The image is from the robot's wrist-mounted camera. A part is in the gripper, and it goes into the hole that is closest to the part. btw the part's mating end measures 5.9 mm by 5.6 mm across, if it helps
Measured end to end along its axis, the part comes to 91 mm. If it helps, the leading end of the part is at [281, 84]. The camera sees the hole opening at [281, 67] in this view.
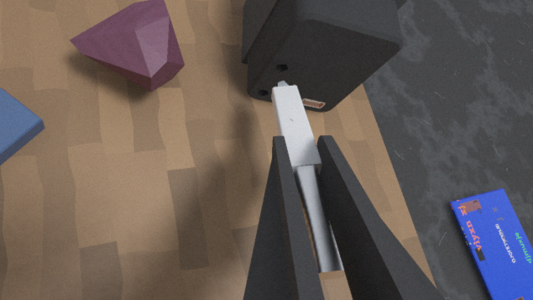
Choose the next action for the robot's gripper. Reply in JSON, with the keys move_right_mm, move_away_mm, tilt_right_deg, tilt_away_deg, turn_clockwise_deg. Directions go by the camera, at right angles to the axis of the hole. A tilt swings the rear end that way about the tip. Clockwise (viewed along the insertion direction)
{"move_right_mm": 0.0, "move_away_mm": 0.0, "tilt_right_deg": -9, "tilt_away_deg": 14, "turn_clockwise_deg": 20}
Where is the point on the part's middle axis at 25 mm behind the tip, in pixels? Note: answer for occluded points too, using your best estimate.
[292, 123]
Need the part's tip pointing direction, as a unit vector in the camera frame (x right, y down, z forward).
[-0.10, -0.79, 0.61]
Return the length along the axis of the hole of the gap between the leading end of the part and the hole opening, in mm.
9.2 mm
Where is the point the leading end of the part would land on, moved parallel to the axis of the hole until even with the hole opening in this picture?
[281, 67]
